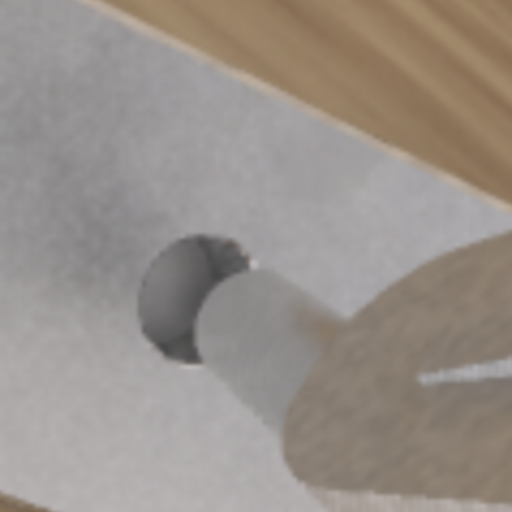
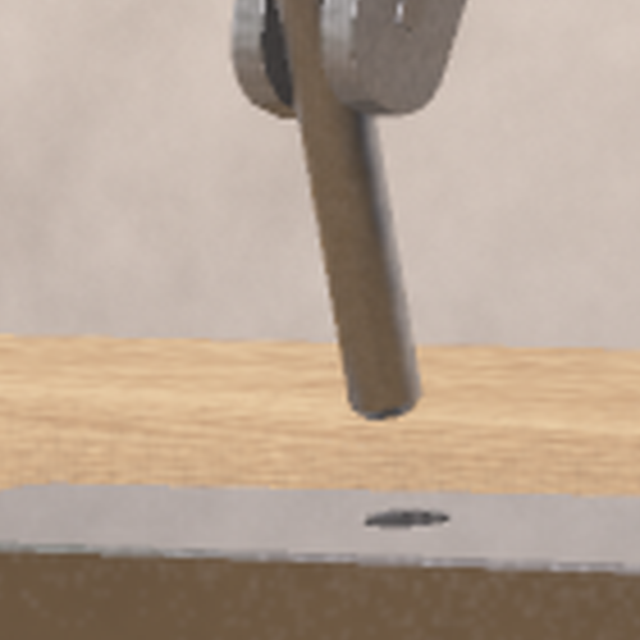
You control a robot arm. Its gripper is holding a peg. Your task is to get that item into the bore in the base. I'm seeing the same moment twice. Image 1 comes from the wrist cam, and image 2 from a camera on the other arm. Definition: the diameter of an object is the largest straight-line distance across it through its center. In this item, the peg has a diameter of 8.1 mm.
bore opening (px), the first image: (201, 302)
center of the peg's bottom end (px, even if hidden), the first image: (247, 323)
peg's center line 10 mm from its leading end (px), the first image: (293, 361)
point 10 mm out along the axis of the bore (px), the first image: (256, 322)
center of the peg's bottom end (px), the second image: (388, 413)
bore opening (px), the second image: (406, 518)
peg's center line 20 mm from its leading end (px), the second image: (356, 227)
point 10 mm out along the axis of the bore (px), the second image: (402, 426)
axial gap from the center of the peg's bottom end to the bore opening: 11.5 mm
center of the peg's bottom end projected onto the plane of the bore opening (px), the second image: (393, 518)
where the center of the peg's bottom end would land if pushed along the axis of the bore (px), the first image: (184, 300)

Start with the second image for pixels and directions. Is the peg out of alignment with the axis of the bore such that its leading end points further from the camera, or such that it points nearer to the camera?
further

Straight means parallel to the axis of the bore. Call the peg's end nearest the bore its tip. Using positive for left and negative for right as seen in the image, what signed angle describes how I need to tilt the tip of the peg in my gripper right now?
7°

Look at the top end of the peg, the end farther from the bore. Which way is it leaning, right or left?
Left

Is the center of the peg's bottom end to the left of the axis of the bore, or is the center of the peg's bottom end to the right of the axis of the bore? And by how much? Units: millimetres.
1.4 mm left

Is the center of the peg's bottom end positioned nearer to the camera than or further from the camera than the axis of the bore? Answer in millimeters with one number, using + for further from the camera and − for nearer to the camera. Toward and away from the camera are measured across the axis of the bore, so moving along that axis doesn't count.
0.2
